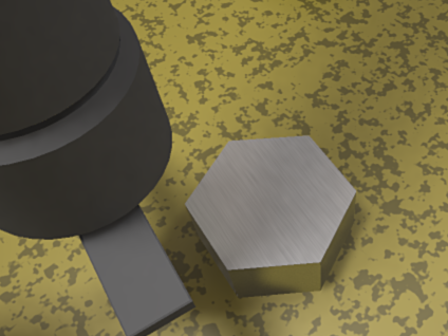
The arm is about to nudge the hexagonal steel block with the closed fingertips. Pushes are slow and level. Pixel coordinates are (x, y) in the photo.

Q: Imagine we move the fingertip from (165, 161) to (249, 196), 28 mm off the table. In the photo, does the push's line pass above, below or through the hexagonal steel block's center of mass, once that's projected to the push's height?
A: Through it

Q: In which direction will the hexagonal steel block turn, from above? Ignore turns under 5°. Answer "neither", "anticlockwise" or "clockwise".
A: neither
